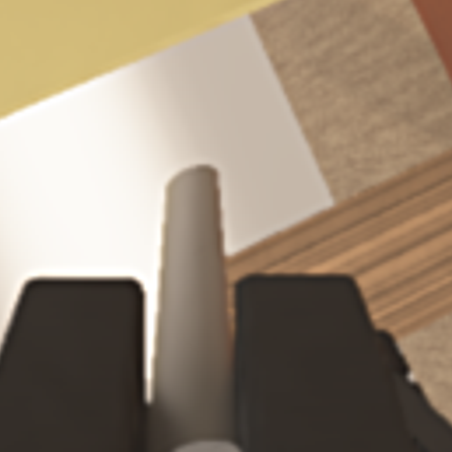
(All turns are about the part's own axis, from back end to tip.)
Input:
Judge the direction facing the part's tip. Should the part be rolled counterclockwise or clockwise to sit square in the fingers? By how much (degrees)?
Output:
21° counterclockwise
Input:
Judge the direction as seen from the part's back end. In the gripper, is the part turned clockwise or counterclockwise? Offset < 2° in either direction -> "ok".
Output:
Counterclockwise
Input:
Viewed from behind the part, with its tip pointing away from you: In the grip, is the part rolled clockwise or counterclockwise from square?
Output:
Counterclockwise
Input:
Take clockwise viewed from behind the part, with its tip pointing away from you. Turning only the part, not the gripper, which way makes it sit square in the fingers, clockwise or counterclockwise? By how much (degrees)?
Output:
21° clockwise
